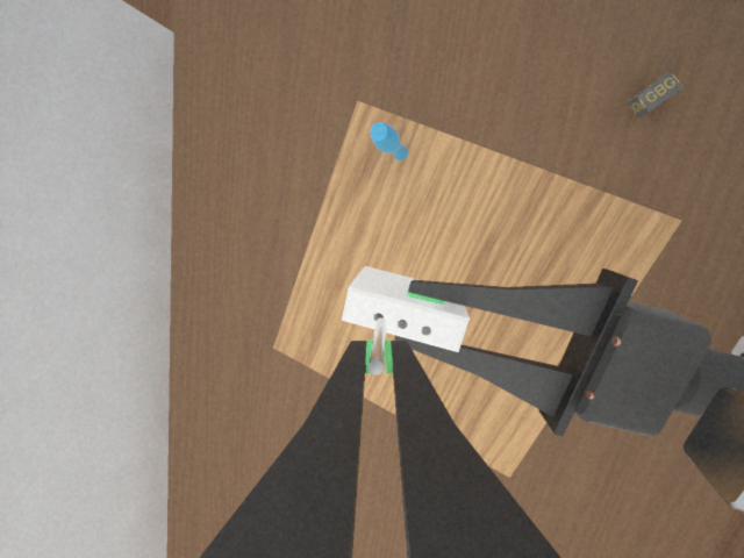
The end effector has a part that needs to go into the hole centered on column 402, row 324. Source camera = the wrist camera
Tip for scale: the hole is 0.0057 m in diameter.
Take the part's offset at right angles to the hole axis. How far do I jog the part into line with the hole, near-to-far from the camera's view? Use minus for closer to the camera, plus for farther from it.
+2.5 mm
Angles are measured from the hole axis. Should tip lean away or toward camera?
toward
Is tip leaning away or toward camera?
away
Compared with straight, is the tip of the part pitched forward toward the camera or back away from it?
The tip is pitched back away from the camera.
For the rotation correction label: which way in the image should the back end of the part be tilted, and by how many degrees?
Left, 3.5°
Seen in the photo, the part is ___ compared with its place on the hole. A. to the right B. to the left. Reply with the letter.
B
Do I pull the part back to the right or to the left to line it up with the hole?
right
